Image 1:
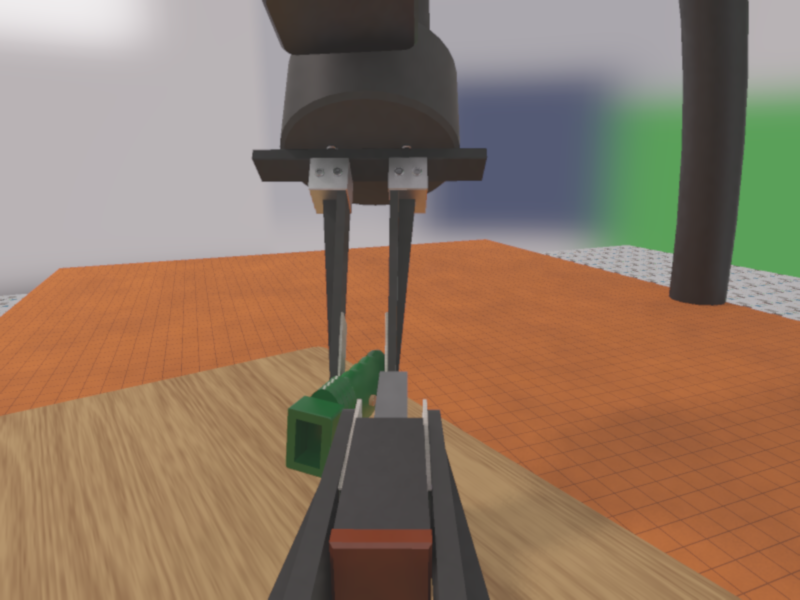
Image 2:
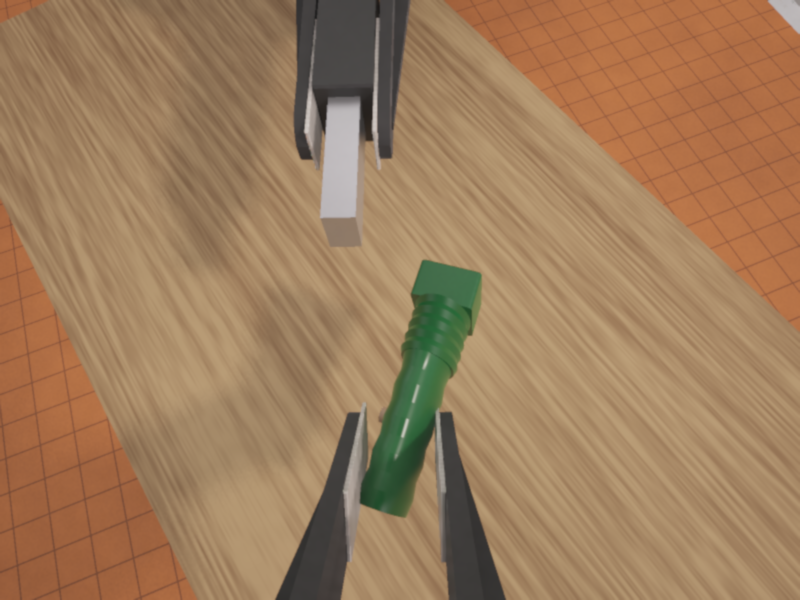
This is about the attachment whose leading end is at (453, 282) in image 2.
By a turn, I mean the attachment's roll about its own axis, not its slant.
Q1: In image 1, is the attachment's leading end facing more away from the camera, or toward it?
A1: toward
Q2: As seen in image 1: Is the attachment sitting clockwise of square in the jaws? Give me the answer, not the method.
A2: yes
